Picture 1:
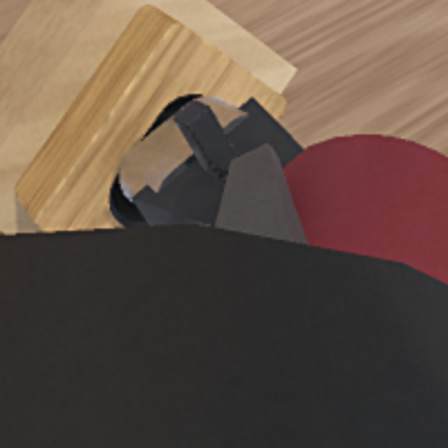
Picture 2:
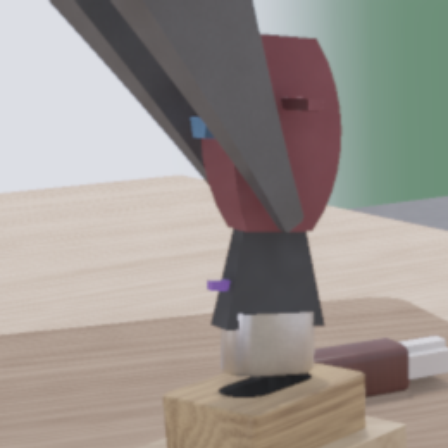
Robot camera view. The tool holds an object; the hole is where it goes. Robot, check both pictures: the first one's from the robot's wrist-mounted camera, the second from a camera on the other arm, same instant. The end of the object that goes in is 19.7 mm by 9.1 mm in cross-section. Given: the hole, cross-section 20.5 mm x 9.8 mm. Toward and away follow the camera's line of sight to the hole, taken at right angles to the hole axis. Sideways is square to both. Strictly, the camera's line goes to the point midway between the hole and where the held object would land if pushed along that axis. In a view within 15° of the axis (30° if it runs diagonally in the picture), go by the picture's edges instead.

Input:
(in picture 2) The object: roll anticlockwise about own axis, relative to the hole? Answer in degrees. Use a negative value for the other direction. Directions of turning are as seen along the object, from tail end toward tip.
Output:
-21.5

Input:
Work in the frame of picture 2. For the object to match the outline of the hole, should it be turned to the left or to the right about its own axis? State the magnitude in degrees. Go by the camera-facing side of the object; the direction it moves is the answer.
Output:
21.5° right

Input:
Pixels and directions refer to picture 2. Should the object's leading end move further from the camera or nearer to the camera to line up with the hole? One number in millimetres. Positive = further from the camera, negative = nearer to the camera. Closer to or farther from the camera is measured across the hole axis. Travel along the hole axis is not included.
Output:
-3

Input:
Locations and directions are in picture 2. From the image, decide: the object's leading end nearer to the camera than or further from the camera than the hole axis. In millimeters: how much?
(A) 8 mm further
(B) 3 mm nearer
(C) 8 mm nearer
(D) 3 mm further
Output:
D

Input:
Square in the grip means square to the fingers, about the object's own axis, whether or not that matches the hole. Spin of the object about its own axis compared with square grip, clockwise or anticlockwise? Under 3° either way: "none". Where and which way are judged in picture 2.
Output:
clockwise

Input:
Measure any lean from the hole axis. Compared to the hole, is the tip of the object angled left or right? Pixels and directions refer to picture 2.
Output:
Left.

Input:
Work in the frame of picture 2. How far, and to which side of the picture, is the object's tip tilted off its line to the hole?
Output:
4.0° to the left

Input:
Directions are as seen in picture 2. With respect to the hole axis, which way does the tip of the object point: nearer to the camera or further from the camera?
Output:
nearer

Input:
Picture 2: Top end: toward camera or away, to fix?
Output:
toward

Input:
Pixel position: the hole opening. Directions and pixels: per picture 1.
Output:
(167, 162)

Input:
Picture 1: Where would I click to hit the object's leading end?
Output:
(174, 148)

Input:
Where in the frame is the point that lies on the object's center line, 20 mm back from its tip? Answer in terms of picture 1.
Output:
(247, 189)

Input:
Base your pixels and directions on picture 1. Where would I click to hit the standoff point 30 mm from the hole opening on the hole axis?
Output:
(267, 253)

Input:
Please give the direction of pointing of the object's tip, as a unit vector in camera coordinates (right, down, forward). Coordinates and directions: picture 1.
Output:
[-0.45, -0.12, 0.88]

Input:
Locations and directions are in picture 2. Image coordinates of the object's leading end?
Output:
(267, 370)

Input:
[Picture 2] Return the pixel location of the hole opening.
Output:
(265, 383)

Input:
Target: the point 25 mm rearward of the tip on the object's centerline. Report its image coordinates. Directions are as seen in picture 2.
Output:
(269, 245)

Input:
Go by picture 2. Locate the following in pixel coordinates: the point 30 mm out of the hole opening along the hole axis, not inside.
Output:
(257, 232)

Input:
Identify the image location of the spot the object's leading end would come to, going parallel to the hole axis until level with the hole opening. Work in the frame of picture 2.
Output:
(268, 379)

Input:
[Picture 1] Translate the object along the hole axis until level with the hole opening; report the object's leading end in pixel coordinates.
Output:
(169, 144)
